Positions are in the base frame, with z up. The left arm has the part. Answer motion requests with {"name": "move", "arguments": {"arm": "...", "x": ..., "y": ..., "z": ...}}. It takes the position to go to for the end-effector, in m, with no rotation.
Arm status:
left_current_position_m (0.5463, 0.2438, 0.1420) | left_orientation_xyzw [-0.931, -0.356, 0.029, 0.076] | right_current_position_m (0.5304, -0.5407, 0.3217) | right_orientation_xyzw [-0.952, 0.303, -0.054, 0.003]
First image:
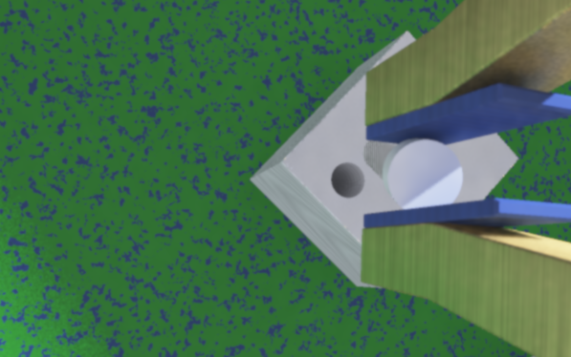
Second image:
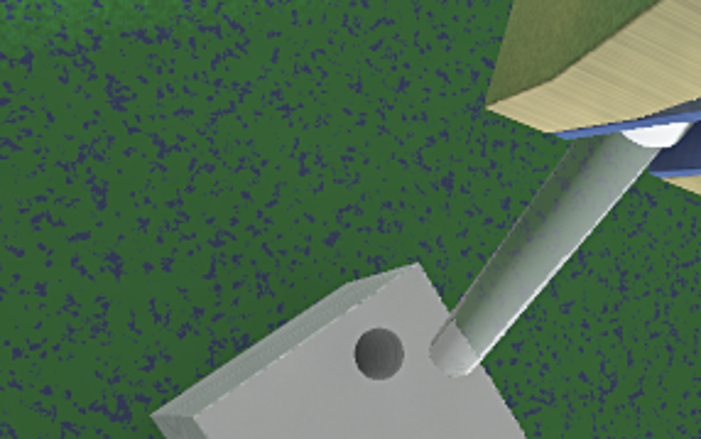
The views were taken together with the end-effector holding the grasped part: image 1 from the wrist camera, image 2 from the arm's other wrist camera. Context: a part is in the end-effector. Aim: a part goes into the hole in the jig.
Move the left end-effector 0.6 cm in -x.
{"name": "move", "arguments": {"arm": "left", "x": 0.5403, "y": 0.2438, "z": 0.1420}}
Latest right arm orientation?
[-0.952, 0.303, -0.054, 0.003]
